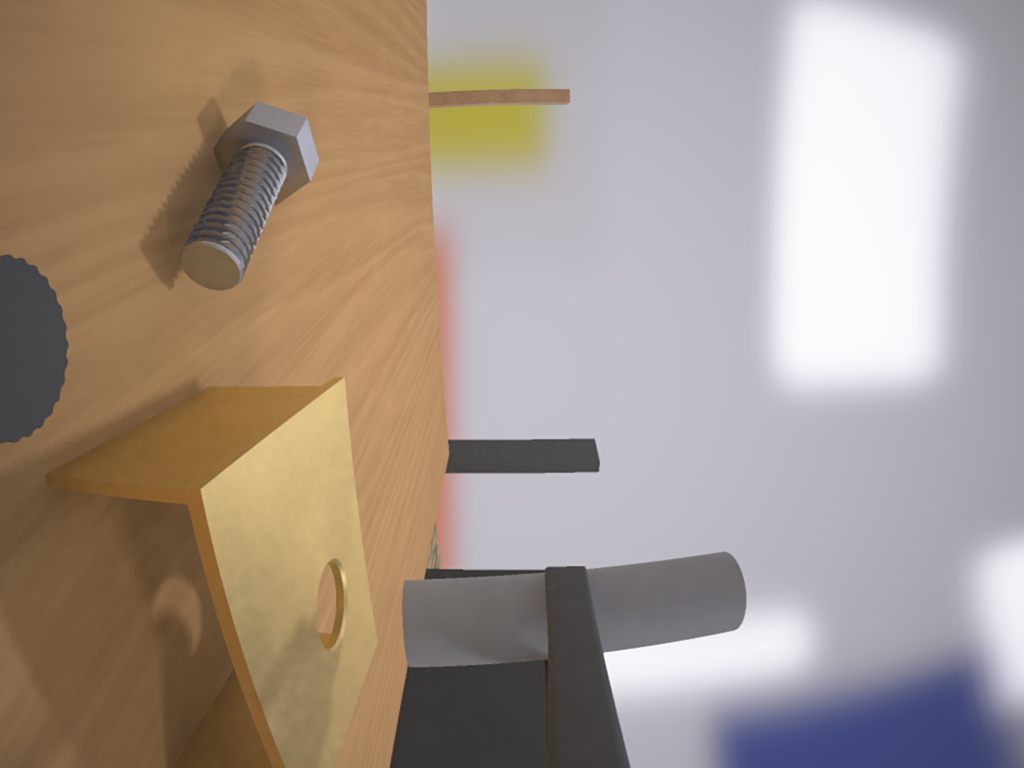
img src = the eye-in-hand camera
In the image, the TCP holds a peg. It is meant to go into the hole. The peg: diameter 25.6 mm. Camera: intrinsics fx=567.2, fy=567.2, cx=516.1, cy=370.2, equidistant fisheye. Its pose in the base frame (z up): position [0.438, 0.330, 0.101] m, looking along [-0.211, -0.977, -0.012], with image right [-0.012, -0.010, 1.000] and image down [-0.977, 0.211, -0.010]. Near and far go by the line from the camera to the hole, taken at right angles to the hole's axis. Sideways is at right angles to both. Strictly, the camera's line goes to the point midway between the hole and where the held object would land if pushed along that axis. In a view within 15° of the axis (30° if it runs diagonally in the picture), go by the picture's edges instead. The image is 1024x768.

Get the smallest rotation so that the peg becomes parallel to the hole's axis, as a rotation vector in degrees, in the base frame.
[-7, 0, 0]
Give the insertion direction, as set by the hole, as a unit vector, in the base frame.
[0.00, 0.00, -1.00]
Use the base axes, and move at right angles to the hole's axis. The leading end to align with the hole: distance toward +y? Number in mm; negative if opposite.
-1
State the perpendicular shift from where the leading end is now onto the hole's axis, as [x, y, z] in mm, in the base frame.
[4.3, -0.8, 0.0]
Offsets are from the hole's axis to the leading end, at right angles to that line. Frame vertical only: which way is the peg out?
Toward the bottom
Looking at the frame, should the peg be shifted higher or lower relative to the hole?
Higher
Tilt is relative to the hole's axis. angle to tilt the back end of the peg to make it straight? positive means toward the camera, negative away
+5°
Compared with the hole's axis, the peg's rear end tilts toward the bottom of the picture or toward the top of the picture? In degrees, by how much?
up, 4°
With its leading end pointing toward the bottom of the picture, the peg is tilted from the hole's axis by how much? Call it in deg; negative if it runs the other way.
+4
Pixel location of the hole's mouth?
(333, 605)
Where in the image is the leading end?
(407, 623)
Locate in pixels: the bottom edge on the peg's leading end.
(410, 666)
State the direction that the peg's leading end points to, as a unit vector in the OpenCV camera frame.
[-0.99, 0.04, -0.10]
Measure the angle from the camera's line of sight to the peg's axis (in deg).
84°
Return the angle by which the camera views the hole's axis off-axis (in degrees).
71°
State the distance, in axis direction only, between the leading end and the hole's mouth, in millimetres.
22 mm
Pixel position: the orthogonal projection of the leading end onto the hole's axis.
(406, 610)
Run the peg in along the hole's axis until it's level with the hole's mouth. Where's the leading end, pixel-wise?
(334, 618)
